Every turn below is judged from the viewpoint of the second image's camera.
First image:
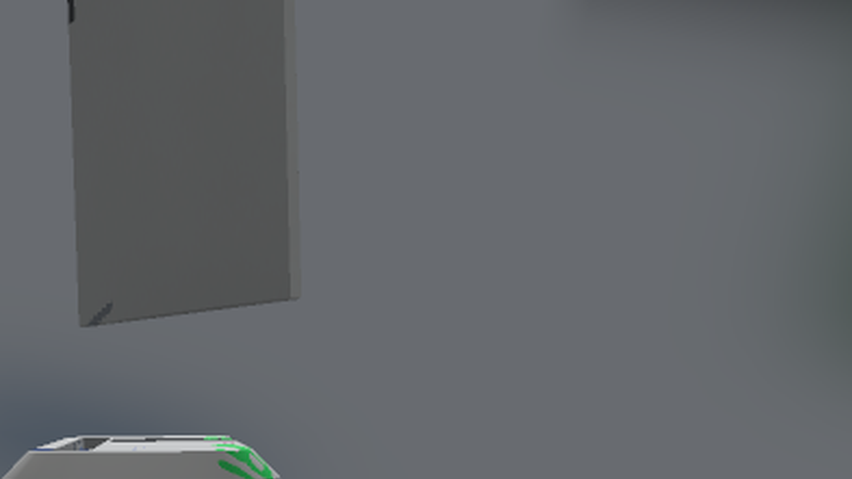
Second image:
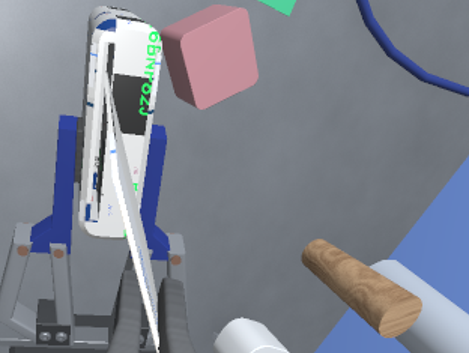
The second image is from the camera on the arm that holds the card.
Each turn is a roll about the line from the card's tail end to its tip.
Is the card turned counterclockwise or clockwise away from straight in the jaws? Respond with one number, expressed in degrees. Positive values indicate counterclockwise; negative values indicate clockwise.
+25
